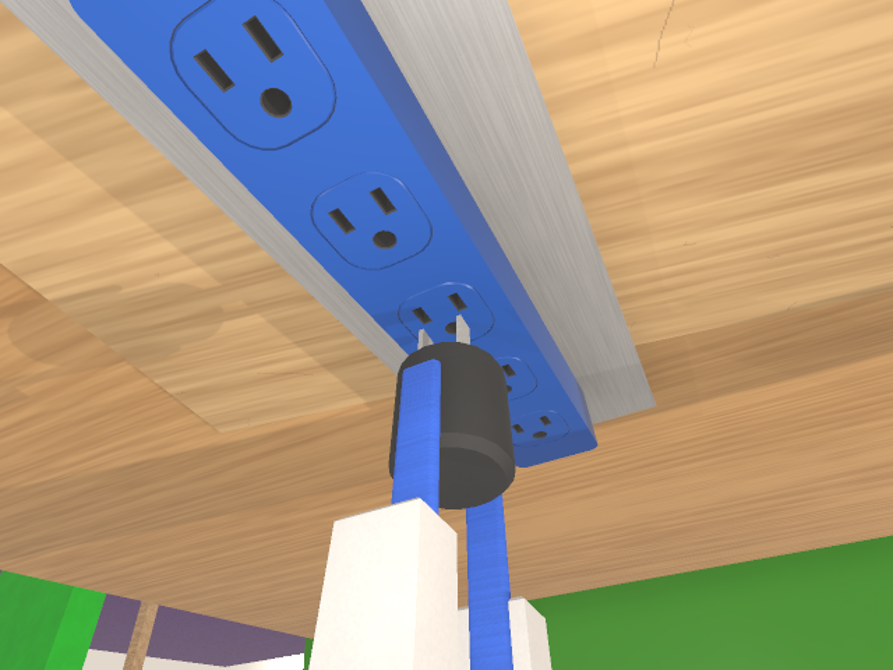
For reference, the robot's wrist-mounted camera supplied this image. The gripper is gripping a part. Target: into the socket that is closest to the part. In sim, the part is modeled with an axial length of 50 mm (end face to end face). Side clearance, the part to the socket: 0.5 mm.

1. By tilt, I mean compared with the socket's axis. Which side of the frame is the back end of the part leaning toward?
Left
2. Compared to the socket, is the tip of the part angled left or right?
Right.
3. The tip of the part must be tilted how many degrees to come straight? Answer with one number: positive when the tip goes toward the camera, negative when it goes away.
+8.2°
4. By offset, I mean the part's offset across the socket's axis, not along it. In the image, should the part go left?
Yes
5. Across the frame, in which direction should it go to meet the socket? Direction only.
left
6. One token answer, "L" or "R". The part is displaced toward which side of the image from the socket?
R
